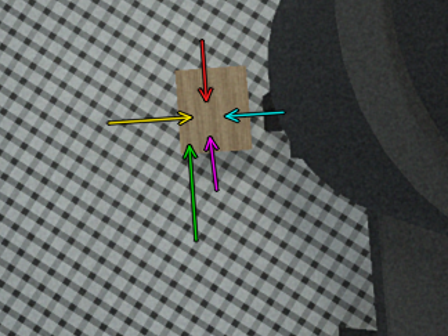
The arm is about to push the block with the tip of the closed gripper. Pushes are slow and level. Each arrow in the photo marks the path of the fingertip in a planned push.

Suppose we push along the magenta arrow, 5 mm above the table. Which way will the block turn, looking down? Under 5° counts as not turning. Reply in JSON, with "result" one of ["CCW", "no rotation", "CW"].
{"result": "no rotation"}
